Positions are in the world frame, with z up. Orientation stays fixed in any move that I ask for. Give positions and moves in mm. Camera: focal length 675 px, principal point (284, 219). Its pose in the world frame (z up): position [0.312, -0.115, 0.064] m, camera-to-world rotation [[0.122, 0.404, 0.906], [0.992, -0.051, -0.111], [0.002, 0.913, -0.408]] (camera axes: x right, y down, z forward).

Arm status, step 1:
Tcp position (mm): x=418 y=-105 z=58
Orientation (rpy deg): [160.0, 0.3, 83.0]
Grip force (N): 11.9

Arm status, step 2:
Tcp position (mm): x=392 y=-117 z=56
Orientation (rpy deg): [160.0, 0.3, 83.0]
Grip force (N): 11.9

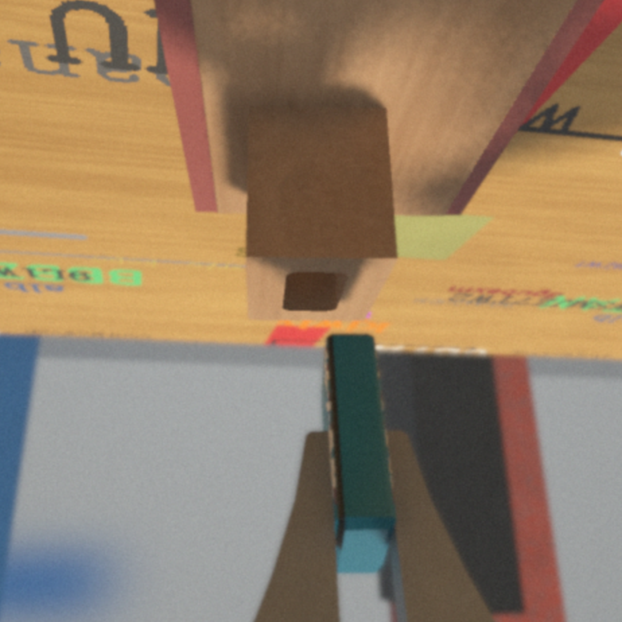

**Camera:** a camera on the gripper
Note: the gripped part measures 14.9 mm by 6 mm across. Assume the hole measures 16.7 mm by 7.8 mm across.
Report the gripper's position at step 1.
x=418 y=-105 z=58
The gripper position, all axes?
x=392 y=-117 z=56
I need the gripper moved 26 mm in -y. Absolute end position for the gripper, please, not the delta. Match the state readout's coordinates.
x=392 y=-143 z=56
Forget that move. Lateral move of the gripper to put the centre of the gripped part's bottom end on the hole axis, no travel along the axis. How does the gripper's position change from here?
x=0 y=-4 z=0
